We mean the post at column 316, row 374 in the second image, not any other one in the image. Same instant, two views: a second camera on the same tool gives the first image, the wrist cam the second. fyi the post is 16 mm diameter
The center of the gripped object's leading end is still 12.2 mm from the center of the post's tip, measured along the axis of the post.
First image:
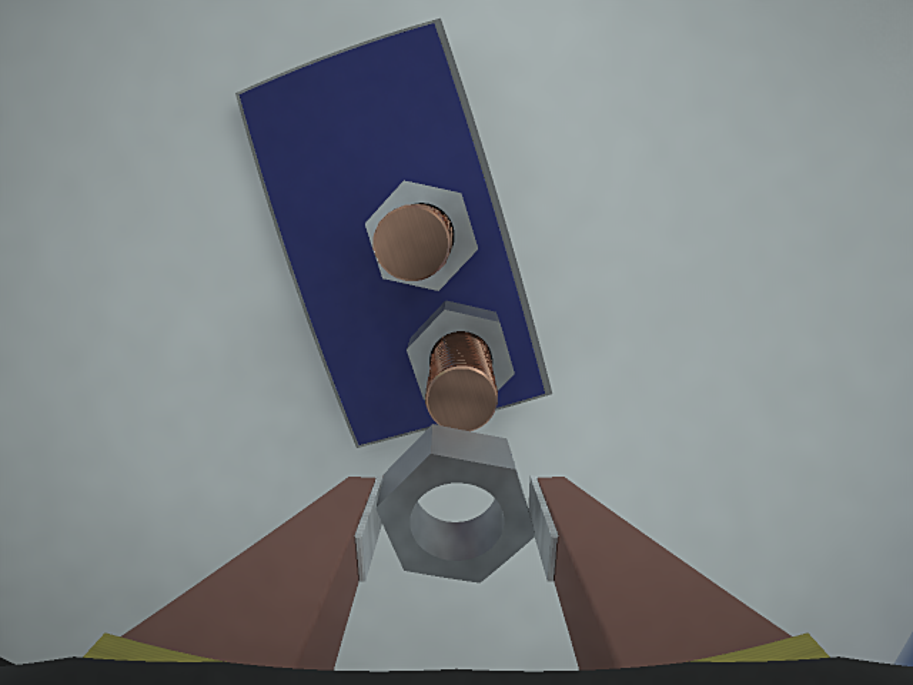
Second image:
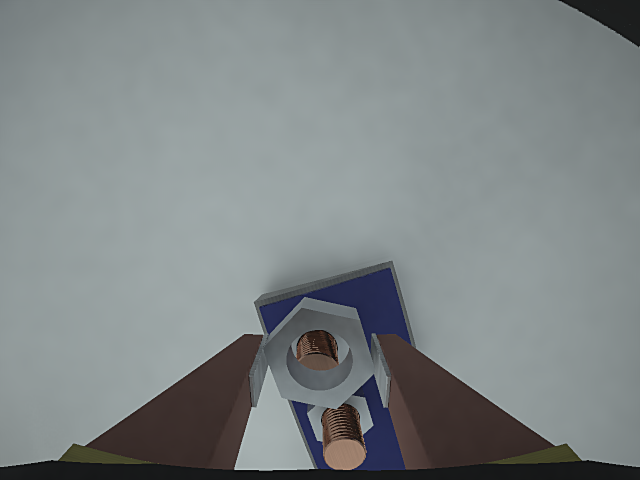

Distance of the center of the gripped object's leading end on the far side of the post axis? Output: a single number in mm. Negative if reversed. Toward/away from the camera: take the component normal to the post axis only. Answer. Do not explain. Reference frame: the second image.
-14

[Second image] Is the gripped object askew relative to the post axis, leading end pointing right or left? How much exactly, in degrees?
1.2° right
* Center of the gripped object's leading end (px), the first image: (455, 487)
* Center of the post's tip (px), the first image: (461, 400)
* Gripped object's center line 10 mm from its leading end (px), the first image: (456, 513)
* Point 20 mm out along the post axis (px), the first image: (462, 441)
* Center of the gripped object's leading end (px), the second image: (320, 344)
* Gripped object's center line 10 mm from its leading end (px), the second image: (319, 356)
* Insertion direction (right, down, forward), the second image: [0.00, 0.00, 1.00]
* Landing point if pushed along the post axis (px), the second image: (320, 333)
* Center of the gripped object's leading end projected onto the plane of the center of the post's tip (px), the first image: (455, 459)

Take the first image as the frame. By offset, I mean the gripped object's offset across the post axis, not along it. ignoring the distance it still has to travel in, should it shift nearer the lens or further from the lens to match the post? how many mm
nearer the lens, 14 mm

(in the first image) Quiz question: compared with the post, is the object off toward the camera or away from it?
Away from it

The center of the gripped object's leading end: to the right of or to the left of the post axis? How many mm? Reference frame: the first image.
1 mm left

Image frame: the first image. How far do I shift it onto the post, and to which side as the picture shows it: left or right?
1 mm to the right
